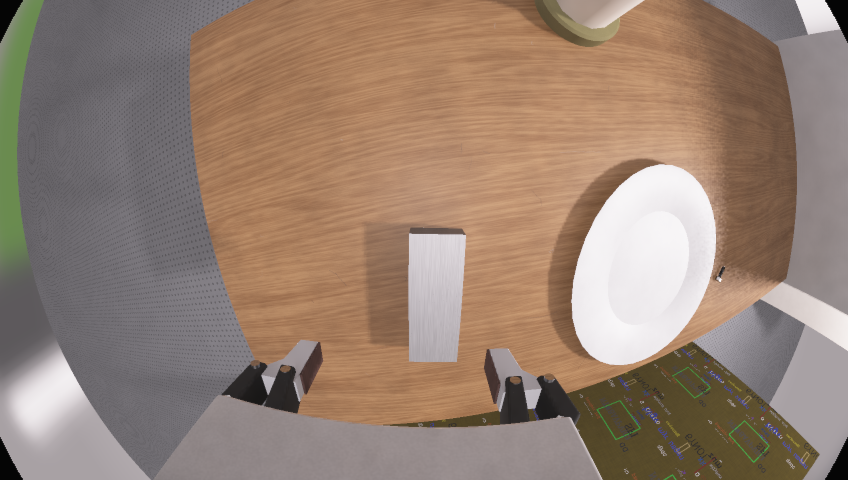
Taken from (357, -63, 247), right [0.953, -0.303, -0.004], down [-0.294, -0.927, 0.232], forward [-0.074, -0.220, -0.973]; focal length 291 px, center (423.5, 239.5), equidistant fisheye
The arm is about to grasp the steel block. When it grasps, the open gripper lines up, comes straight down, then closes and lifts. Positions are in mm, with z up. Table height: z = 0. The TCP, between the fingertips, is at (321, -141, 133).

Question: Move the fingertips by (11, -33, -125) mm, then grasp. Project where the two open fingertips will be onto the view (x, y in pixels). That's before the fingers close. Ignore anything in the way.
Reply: (391, 298) and (479, 300)

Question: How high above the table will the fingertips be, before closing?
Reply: 8 mm

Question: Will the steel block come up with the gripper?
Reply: Yes

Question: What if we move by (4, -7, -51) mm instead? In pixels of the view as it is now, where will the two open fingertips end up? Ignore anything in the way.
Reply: (355, 314) and (478, 318)

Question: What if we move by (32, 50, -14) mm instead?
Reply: (346, 230) and (519, 235)

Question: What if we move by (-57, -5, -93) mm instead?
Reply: (301, 305) and (395, 312)

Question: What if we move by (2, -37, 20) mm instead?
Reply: (347, 429) and (509, 431)

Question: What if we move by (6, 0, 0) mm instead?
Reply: (332, 349) and (497, 354)

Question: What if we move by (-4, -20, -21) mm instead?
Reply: (342, 359) and (479, 364)

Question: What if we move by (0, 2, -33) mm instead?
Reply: (337, 316) and (474, 322)

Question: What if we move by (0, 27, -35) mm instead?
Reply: (321, 279) and (463, 284)
